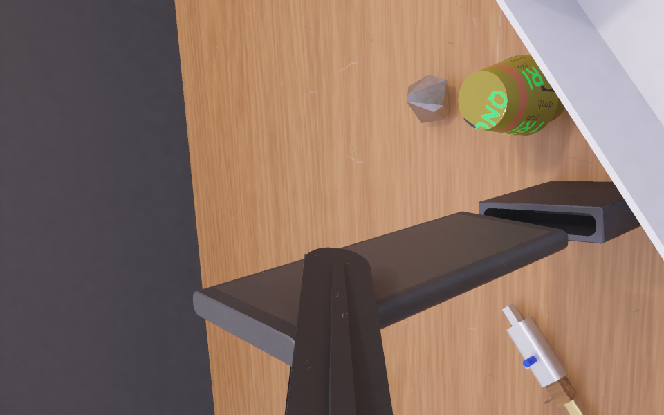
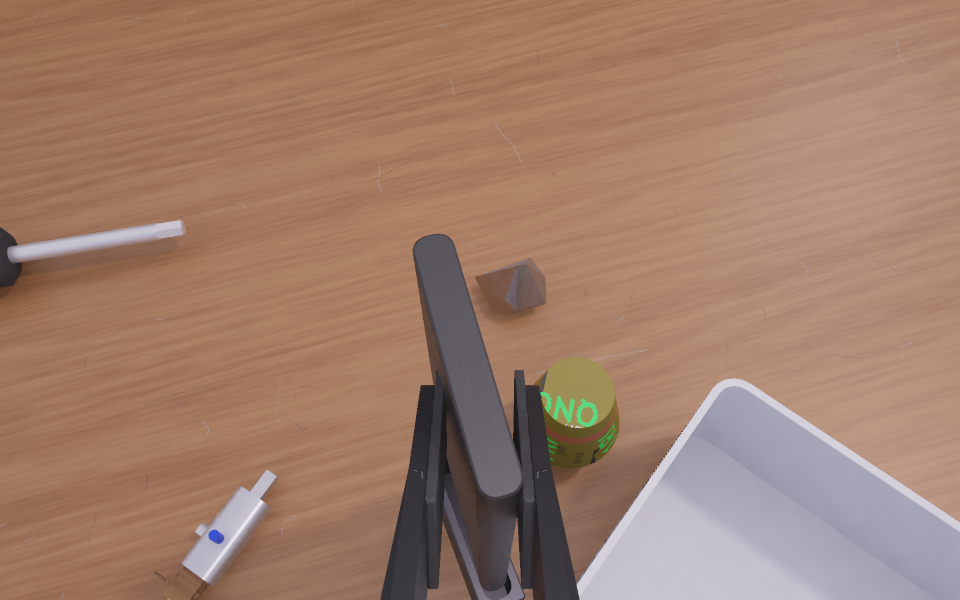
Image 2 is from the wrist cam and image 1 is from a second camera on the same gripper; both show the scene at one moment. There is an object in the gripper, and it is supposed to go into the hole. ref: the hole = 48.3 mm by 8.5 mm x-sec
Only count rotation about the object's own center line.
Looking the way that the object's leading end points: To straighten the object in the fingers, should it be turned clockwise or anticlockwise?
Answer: Clockwise
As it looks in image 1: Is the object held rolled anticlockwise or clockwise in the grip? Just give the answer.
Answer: Anticlockwise
